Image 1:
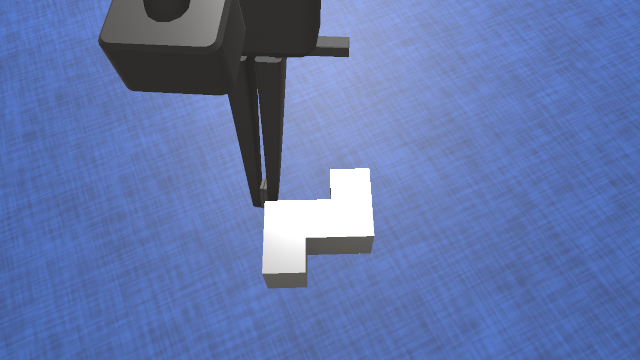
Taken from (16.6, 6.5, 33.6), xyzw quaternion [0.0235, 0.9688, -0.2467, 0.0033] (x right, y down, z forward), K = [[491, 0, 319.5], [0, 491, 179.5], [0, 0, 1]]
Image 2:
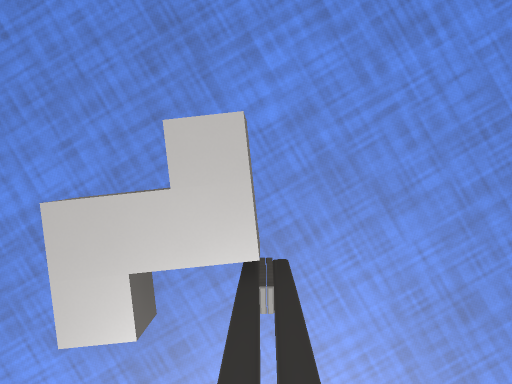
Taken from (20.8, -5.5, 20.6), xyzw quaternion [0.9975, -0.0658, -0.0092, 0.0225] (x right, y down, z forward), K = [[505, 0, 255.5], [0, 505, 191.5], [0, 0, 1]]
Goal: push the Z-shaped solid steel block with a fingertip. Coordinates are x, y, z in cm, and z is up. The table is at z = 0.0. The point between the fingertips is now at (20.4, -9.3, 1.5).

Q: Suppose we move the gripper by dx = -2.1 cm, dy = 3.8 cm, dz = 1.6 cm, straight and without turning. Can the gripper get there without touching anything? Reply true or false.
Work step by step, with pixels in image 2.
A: Path of the gripper's tip: (266, 270) to (192, 180)
Height above the table: 1.5 cm to 3.1 cm
After 0.3 cm, a finger hits the Z-shaped solid steel block at (255, 253).
Answer: false

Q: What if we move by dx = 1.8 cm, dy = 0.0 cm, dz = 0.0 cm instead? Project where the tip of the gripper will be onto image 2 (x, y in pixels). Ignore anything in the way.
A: (313, 264)
